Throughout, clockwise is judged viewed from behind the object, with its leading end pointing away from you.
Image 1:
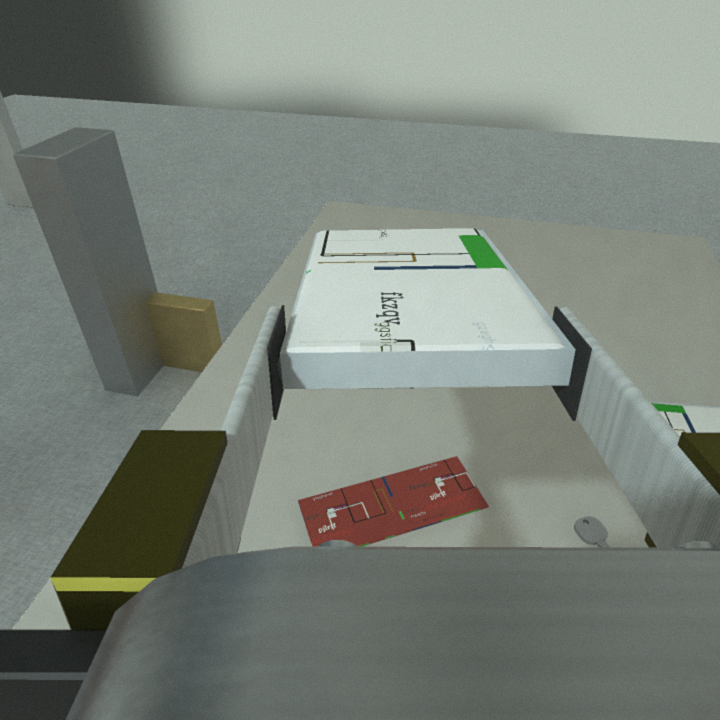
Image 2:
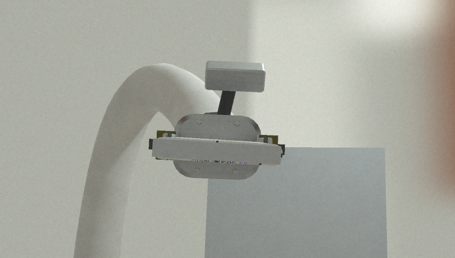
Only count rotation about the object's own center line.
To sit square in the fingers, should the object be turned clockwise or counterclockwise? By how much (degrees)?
Clockwise, 1°
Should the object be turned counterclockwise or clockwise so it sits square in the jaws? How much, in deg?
Clockwise, 1°
